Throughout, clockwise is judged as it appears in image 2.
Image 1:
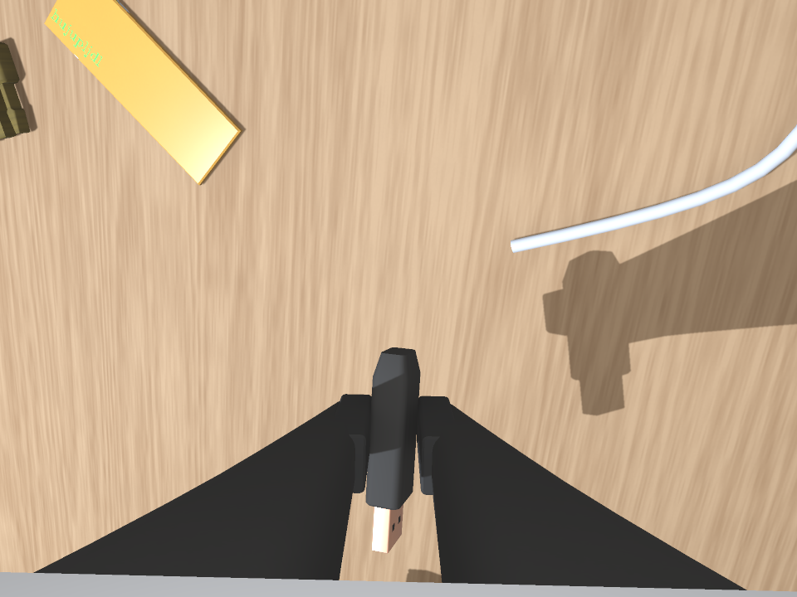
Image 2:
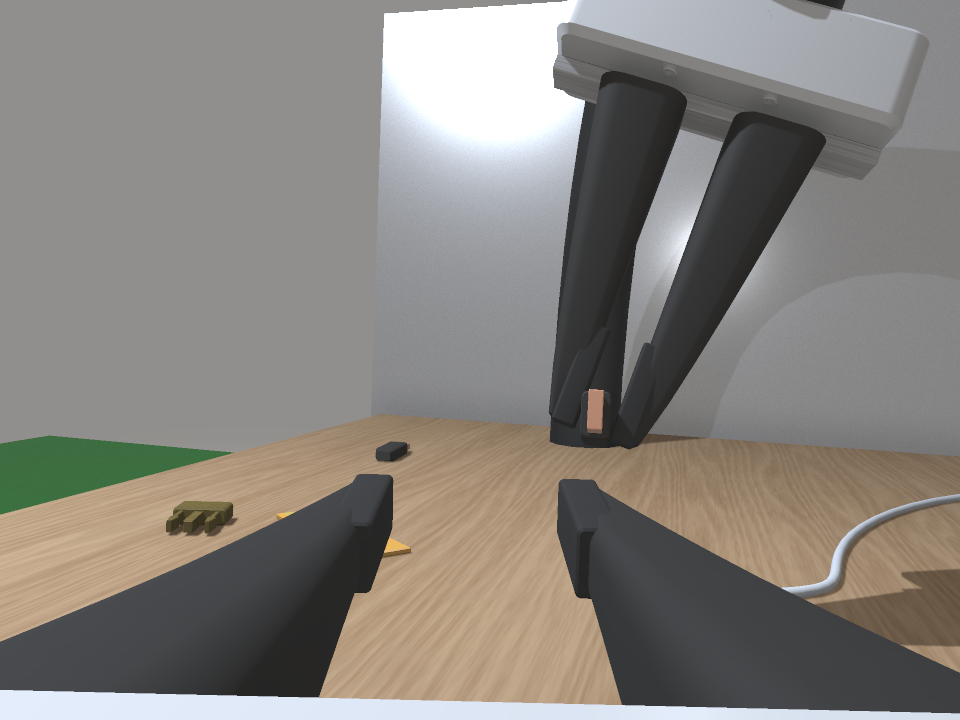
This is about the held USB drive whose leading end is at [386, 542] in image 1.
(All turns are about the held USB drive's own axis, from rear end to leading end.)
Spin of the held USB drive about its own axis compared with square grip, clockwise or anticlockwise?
Anticlockwise
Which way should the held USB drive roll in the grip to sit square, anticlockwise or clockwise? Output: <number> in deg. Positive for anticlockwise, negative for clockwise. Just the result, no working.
-17
